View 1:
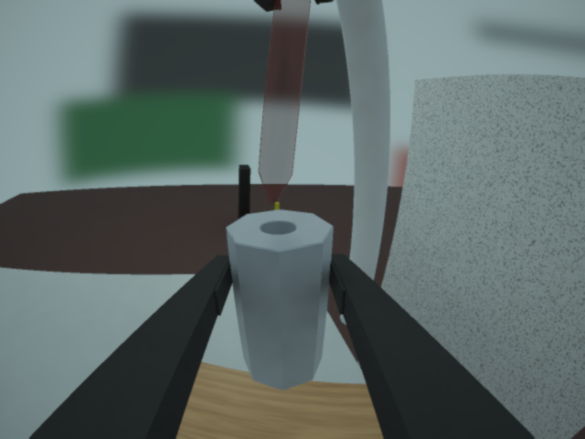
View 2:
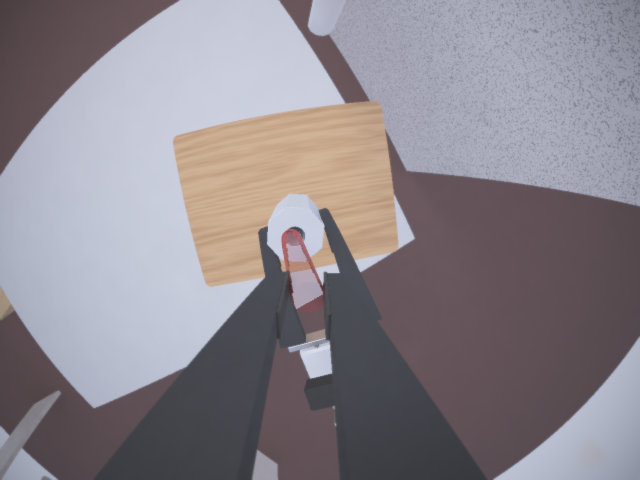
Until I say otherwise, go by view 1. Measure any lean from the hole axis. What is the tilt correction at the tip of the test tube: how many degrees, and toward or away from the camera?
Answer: 2° toward the camera

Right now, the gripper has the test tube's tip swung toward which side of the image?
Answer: Left

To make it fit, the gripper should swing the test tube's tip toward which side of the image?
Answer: Right

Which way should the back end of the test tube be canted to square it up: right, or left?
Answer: It should be canted left.

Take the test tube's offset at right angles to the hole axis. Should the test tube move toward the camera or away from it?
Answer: toward

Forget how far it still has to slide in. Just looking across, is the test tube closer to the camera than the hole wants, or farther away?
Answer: farther away

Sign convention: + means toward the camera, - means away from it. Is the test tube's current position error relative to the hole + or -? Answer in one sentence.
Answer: The error is -.

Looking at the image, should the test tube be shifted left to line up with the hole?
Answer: No
